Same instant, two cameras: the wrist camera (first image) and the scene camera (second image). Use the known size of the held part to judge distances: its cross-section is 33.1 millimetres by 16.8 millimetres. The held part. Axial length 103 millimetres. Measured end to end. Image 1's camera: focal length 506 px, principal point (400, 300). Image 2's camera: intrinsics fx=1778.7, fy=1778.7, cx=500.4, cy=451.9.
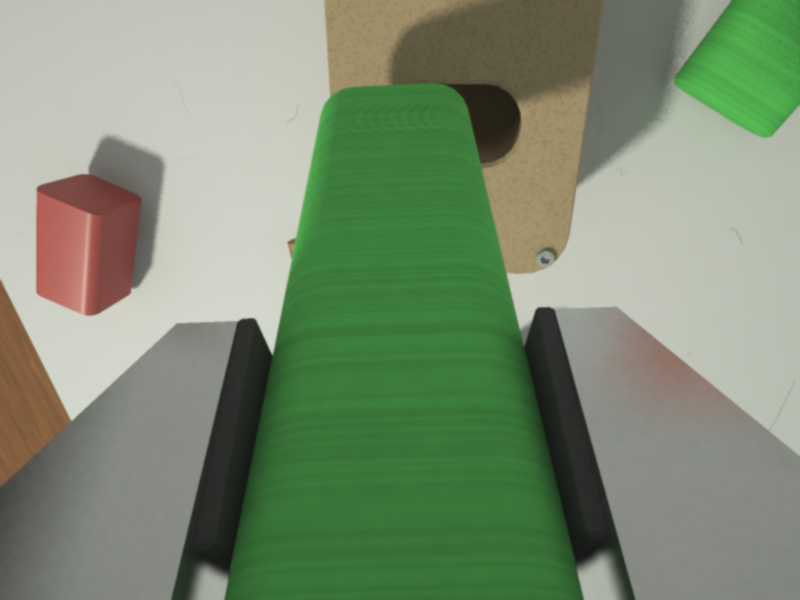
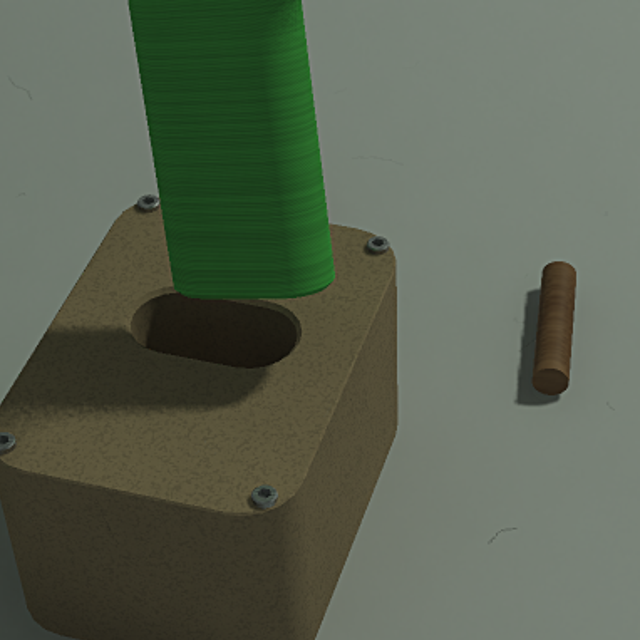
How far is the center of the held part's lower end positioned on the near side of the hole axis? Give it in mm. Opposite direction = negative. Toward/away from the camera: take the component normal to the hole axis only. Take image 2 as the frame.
6.7

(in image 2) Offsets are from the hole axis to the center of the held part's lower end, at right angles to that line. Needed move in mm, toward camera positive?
-6.7 mm

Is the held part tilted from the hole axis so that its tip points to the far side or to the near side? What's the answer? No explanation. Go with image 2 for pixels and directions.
Near side
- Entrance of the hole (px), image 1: (449, 124)
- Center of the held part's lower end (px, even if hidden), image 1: (394, 119)
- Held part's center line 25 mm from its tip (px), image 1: (395, 182)
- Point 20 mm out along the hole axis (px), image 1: (439, 135)
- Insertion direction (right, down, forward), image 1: [0.20, -0.42, 0.88]
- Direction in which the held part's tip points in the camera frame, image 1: [-0.02, -0.72, 0.69]
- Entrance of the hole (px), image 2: (213, 326)
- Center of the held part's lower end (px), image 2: (254, 287)
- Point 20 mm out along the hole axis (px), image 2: (205, 251)
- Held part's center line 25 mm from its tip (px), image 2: (237, 163)
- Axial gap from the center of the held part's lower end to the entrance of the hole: 15.4 mm
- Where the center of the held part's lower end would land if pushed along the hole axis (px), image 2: (259, 344)
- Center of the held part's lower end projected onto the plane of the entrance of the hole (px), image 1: (406, 113)

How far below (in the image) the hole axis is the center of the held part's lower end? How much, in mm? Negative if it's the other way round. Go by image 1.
-2.6

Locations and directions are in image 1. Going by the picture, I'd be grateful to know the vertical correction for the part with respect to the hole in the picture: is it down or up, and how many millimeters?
Down, 2.6 mm

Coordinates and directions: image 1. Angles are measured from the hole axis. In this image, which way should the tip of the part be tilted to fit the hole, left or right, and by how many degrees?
Right, 11.6 degrees

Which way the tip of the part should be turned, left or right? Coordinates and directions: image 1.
It should be turned to the right.
